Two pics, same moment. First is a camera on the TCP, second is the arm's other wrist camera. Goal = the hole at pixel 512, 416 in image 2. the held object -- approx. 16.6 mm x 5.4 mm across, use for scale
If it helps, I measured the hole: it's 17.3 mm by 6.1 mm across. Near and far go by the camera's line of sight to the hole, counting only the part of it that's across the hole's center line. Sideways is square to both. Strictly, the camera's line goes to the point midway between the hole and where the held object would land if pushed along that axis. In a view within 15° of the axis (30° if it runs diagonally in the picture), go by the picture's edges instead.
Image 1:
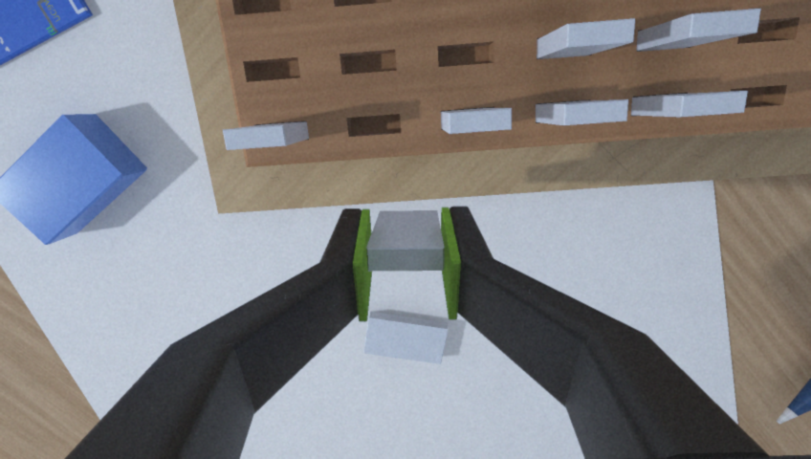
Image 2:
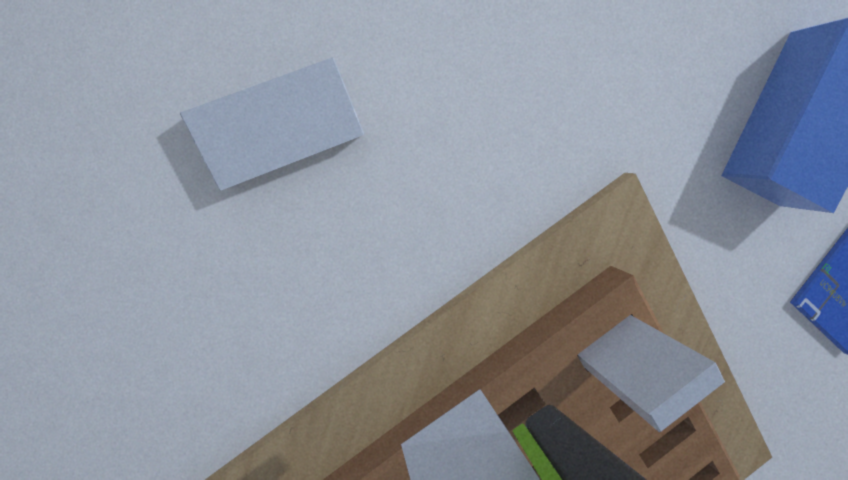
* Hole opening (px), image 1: [374, 125]
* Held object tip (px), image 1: [408, 219]
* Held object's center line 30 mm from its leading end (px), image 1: [405, 255]
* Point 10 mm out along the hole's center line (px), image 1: [371, 127]
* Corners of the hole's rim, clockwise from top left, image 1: [346, 117], [399, 113], [401, 133], [348, 137]
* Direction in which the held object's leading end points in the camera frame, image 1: [0.03, -0.29, 0.96]
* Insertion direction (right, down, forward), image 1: [0.01, -0.29, 0.96]
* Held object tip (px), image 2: [448, 426]
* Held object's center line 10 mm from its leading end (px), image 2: [466, 465]
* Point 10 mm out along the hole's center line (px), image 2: [530, 443]
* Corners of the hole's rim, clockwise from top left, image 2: [477, 430], [534, 387], [545, 403], [490, 446]
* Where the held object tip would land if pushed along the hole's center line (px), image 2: [422, 365]
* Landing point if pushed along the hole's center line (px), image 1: [408, 202]
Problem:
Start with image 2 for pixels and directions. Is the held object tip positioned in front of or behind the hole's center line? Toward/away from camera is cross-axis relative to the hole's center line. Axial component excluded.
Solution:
In front
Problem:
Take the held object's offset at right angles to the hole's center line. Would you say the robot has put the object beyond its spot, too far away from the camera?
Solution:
No
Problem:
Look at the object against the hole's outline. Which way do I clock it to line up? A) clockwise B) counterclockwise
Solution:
B
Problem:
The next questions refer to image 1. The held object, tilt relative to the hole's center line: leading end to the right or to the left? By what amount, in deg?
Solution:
Right, 1°
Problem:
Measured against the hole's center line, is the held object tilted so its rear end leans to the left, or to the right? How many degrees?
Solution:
Left, 1°
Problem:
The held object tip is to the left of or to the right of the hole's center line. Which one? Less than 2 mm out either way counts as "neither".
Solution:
Right
